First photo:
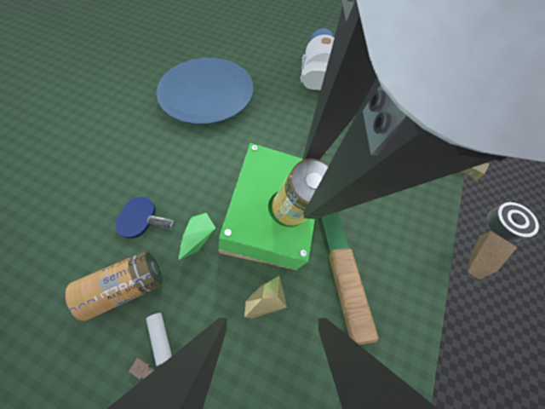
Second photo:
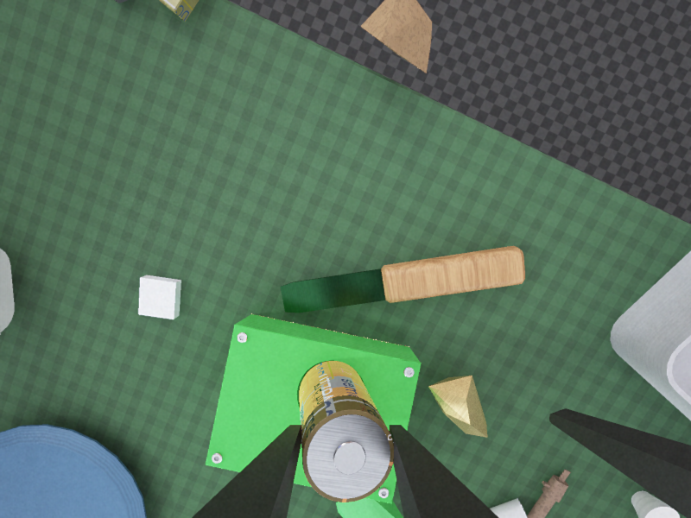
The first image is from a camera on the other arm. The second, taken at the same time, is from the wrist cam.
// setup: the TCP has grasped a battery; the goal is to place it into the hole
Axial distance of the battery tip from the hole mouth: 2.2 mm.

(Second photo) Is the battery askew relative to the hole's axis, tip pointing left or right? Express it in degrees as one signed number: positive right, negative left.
-8
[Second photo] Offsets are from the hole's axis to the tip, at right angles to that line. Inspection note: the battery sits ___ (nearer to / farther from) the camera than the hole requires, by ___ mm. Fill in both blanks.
Nearer to, 2.1 mm
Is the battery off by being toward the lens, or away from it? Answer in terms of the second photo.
Toward the lens, 2.1 mm.
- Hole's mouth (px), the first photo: (287, 207)
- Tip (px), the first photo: (290, 207)
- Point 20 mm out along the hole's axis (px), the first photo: (294, 198)
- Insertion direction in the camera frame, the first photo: [-0.20, 0.41, 0.89]
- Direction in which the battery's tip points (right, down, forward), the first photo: [-0.18, 0.29, 0.94]
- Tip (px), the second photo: (331, 392)
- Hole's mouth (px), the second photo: (331, 395)
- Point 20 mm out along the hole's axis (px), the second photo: (329, 410)
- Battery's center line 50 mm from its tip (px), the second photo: (345, 441)
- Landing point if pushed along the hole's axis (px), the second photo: (331, 391)
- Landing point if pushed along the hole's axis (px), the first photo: (290, 208)
